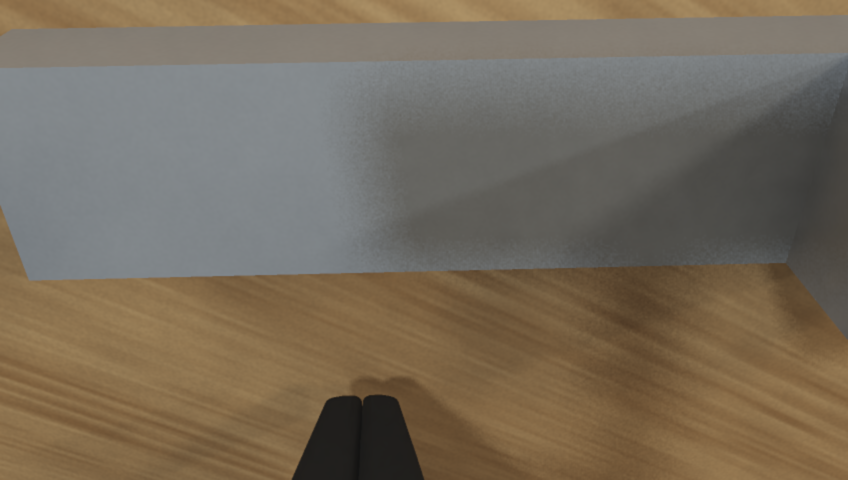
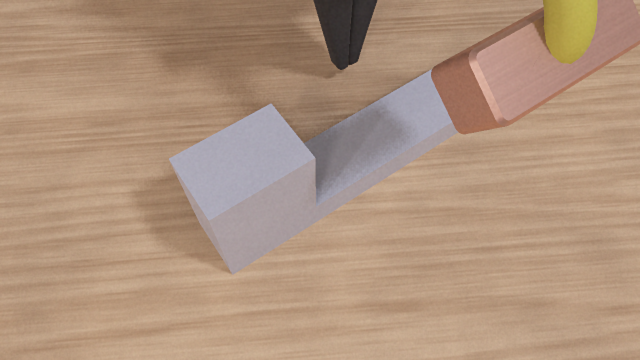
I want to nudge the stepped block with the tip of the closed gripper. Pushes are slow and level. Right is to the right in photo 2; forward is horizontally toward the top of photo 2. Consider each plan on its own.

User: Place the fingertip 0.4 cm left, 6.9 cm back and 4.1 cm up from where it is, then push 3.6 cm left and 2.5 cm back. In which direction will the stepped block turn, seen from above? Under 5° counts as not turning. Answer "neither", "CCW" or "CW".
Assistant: neither

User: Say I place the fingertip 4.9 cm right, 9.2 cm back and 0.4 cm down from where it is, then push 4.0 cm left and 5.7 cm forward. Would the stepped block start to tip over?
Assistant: No.

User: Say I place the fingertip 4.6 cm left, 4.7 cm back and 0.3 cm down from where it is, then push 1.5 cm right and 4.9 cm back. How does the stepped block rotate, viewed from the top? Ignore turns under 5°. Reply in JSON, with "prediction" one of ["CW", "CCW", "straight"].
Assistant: {"prediction": "CCW"}

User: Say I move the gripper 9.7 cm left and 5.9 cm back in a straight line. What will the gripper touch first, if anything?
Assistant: Nothing

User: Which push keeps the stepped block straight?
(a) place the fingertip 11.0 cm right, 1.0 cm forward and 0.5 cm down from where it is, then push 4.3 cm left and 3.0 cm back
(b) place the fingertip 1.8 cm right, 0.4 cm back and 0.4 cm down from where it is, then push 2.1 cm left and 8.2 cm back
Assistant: (a)
